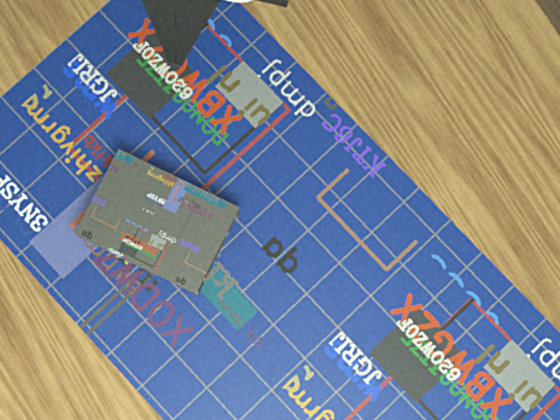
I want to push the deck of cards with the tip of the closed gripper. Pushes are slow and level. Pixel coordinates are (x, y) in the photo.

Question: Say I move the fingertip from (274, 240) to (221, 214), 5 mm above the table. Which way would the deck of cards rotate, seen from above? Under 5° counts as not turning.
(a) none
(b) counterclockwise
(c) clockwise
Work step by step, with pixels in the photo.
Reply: In the photo, it goes mostly left.
The center of mass is at (158, 222).
The push's line passes above the center of mass.
Pushing left, above the center of mass, turns it counterclockwise.
Answer: b
